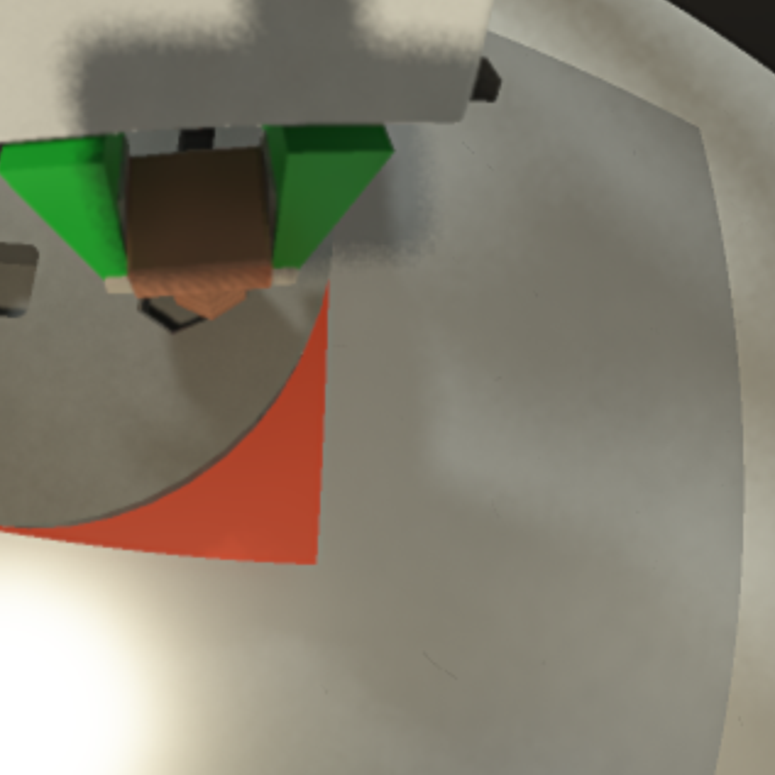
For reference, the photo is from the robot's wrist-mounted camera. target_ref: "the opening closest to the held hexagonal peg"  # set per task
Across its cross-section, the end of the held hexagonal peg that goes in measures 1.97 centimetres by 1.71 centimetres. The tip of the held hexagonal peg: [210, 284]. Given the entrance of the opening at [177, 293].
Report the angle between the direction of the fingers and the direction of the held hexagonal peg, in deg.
17
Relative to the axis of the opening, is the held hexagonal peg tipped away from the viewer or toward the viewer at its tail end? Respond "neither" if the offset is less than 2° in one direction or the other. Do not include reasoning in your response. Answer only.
neither
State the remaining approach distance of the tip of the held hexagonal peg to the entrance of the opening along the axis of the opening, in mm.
3.9 mm
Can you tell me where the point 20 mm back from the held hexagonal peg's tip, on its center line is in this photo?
[203, 249]
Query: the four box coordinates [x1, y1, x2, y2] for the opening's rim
[141, 259, 212, 328]
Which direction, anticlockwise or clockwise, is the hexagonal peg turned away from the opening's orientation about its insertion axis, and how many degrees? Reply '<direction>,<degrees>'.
anticlockwise,8
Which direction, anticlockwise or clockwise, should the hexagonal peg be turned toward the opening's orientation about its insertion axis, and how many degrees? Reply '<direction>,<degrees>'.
clockwise,8
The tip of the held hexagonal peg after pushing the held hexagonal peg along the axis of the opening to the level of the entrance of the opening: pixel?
[210, 289]
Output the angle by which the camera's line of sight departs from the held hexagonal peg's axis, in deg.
23
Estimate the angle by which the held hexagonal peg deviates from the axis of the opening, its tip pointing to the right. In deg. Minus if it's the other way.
4
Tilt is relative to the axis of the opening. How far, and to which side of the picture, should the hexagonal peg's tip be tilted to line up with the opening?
4° to the left
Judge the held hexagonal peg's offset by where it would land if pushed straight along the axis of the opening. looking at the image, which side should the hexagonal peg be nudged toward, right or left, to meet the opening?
left
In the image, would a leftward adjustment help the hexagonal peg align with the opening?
Yes
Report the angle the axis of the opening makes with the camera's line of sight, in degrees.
22
